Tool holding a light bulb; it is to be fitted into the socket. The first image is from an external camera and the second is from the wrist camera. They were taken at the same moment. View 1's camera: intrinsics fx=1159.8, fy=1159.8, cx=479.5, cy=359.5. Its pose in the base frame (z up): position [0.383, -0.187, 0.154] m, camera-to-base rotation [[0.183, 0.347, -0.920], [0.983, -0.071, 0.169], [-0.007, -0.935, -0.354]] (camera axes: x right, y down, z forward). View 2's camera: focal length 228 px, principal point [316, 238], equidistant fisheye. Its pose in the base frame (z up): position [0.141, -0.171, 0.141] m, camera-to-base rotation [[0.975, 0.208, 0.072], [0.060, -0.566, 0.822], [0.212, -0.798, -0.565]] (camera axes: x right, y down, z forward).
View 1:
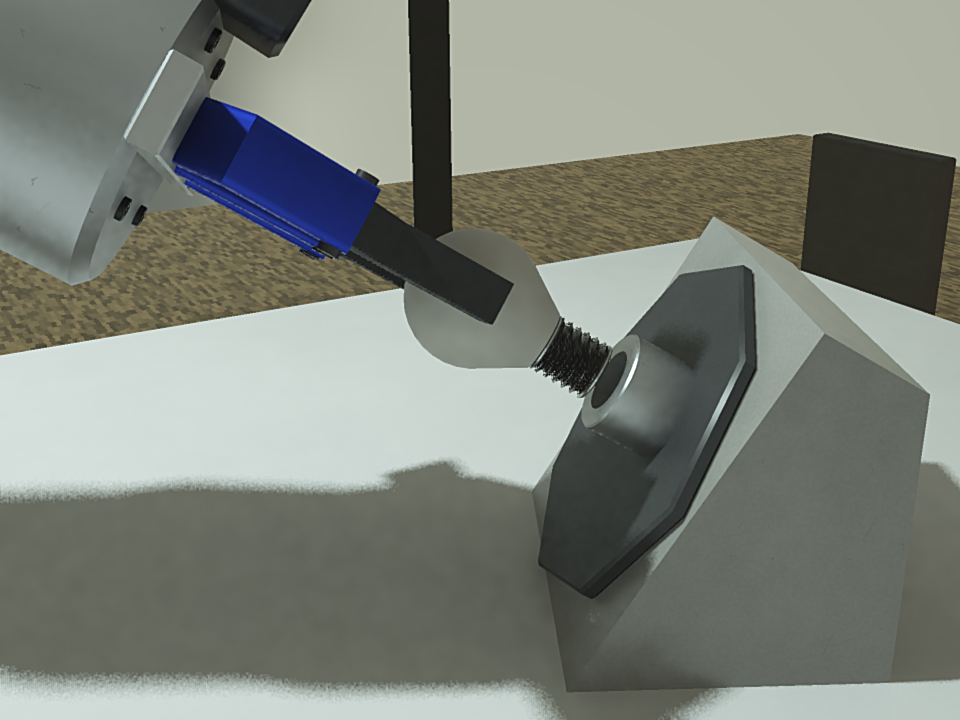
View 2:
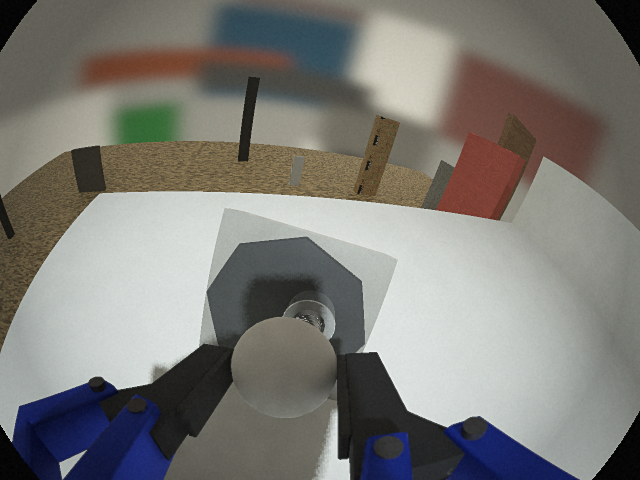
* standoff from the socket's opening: 3 mm
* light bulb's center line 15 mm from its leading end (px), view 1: [539, 338]
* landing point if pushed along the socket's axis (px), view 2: [308, 325]
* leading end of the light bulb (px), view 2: [307, 328]
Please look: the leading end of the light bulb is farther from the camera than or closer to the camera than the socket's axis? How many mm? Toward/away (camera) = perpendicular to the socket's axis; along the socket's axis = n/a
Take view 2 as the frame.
0 mm
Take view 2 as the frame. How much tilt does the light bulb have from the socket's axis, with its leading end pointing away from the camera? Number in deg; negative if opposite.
+1
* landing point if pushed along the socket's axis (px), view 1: [608, 379]
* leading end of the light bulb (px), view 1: [596, 373]
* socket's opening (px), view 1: [608, 379]
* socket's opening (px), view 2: [308, 325]
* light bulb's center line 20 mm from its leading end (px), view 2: [294, 349]
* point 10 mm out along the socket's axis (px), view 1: [570, 359]
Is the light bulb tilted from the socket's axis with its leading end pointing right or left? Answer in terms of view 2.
right
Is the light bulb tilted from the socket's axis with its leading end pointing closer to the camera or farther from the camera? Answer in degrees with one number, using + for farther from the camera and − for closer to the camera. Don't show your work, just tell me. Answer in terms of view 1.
-6
